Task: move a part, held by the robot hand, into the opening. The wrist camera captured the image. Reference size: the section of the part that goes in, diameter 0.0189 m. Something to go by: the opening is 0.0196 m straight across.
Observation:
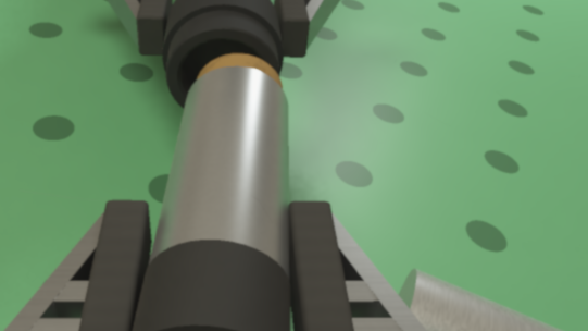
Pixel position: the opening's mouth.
[223, 78]
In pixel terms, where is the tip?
[239, 88]
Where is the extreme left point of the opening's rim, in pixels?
[180, 78]
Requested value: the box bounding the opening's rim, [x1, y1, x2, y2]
[180, 41, 265, 111]
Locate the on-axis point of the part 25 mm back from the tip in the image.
[230, 168]
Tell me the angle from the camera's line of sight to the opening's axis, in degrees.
33
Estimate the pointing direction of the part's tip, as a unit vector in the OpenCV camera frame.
[0.06, -0.59, 0.81]
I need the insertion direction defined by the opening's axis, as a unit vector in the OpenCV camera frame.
[-0.02, -0.57, 0.82]
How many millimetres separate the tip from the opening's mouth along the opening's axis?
7.7 mm
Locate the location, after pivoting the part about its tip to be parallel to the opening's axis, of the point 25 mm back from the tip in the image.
[242, 166]
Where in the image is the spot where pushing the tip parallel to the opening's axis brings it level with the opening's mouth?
[238, 69]
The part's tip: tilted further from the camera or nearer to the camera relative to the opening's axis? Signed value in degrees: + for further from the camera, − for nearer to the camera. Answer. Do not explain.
-1
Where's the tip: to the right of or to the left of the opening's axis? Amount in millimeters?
3.6 mm right
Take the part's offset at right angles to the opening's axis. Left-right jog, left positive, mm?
3.6 mm
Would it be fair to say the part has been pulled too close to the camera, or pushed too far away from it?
pulled
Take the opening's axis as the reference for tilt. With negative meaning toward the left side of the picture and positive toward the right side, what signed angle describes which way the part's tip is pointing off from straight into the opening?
+5°
